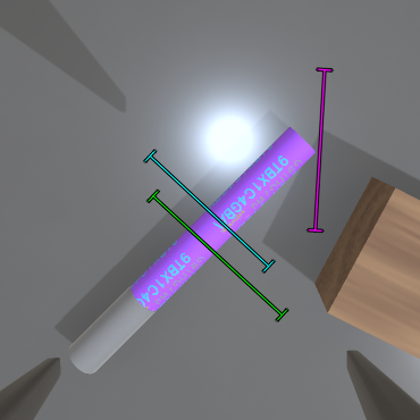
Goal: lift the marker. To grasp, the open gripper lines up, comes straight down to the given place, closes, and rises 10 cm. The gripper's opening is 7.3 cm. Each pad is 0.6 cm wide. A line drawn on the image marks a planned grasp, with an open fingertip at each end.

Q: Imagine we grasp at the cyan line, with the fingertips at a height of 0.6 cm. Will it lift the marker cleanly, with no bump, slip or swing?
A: Yes.
